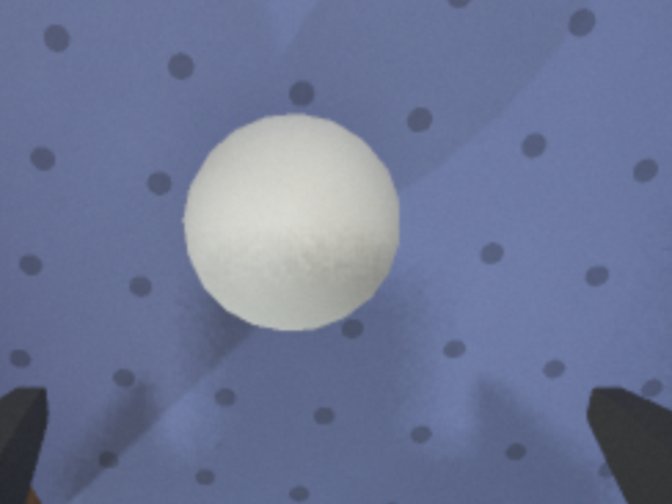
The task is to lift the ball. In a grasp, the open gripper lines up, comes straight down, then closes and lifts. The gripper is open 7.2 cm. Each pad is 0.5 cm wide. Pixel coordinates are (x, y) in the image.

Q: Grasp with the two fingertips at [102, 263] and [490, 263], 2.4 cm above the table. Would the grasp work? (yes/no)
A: yes
